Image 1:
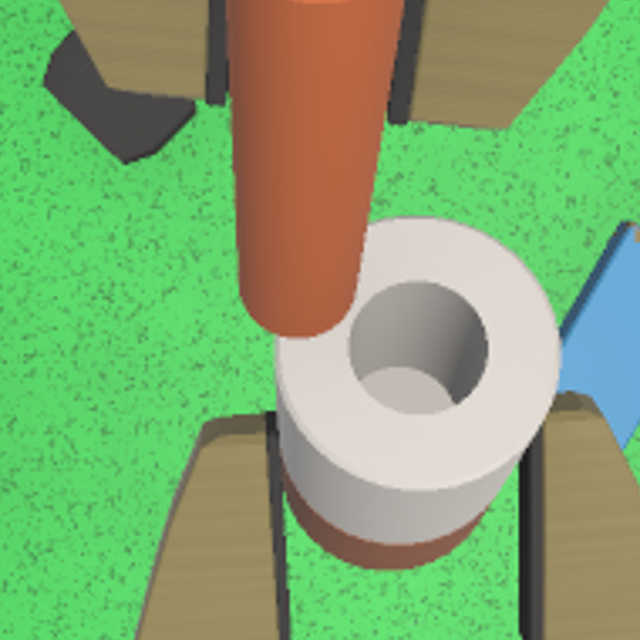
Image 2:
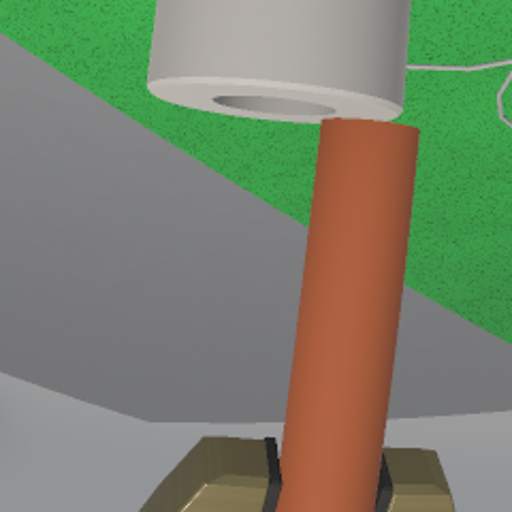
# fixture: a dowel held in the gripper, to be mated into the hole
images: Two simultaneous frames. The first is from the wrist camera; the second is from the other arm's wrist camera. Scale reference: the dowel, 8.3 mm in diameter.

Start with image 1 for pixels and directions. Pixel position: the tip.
(297, 282)

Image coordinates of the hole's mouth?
(418, 347)

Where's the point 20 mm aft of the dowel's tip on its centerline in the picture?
(305, 162)

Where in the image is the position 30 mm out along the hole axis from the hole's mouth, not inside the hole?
(462, 172)

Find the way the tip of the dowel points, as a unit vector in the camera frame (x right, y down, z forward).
[0.00, 0.39, 0.92]

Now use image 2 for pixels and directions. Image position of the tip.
(370, 125)

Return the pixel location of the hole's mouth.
(274, 106)

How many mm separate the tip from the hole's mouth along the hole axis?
0.2 mm

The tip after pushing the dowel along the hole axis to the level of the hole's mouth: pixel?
(370, 123)

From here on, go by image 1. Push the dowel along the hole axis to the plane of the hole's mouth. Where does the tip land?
(297, 283)

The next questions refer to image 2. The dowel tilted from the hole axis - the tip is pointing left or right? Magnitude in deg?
1° right

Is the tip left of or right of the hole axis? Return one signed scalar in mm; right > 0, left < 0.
7.9

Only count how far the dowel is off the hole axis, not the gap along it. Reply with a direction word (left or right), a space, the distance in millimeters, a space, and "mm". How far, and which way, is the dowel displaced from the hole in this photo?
right 7.9 mm

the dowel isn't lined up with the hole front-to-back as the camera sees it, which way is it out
back, away from the camera

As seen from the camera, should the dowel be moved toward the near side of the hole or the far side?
near
